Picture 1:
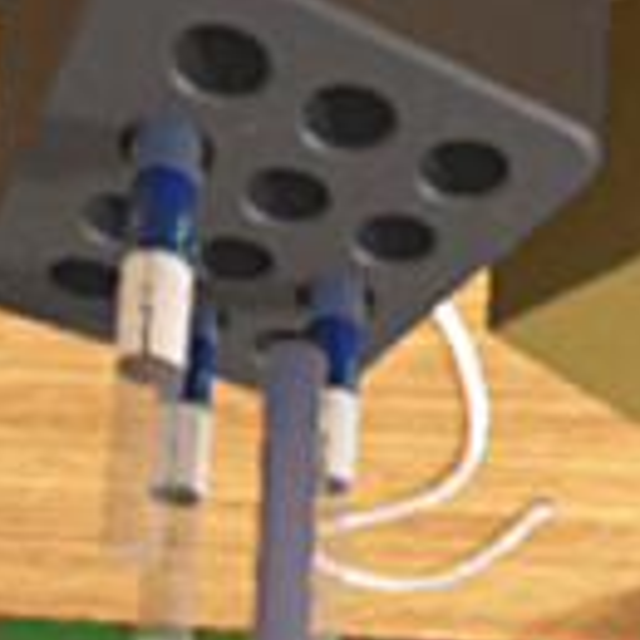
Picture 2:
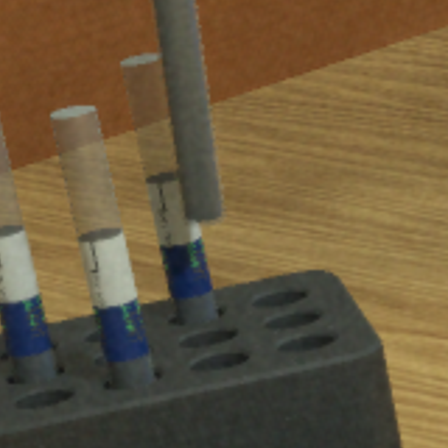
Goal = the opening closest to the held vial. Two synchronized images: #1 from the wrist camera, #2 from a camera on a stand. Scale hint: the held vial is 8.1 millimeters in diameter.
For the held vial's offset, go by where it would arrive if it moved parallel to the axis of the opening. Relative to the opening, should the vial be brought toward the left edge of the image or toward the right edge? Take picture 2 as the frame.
It should be brought toward the left edge.
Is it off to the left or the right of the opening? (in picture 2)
right
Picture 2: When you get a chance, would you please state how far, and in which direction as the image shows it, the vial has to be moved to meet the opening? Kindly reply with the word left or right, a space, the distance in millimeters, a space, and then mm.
left 4 mm
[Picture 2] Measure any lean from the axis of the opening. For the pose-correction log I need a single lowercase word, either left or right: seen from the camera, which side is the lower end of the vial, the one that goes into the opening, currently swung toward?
left
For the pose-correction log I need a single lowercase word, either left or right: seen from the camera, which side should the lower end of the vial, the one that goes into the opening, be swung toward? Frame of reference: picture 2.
right
